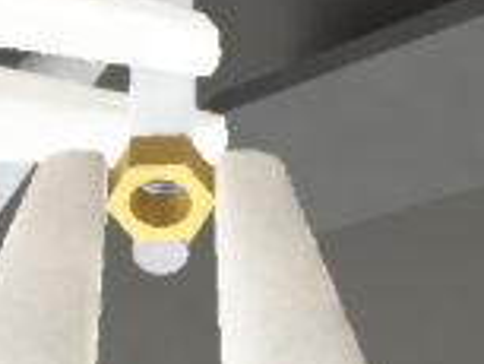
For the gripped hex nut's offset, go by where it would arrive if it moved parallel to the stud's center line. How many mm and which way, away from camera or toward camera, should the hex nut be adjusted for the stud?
11.4 mm away from the camera.
